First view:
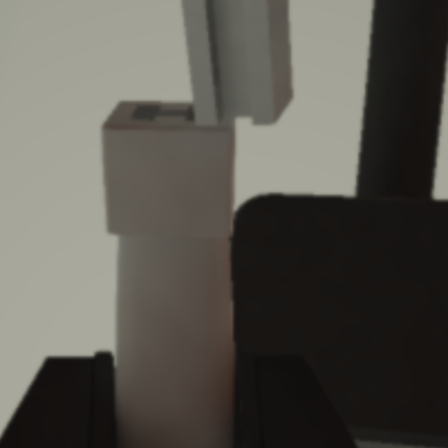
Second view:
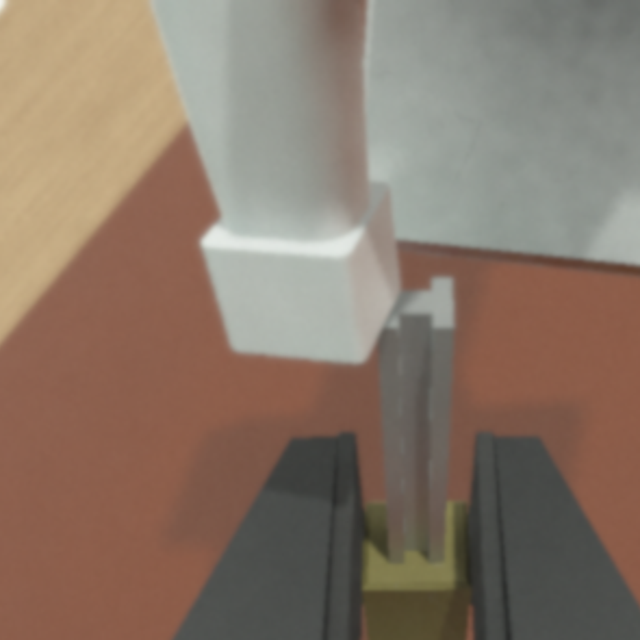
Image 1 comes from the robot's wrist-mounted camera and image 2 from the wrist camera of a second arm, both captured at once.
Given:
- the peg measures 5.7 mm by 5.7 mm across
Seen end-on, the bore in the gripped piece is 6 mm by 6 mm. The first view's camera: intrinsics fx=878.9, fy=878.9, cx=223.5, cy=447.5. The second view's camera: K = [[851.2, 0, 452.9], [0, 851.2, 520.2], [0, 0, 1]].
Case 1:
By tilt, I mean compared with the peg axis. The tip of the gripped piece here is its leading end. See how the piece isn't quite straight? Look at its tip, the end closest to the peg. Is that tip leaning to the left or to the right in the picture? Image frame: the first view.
Right
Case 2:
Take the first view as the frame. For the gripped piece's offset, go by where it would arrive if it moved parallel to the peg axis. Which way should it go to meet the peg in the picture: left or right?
Right
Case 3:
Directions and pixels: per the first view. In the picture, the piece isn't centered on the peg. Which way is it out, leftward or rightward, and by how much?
Leftward, 5.5 mm
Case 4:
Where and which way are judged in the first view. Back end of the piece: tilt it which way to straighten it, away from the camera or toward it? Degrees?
Away from the camera, 6°
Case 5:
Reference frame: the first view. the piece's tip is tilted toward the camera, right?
no
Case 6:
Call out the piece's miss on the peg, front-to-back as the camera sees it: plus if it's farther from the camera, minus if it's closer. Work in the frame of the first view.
+5.4 mm
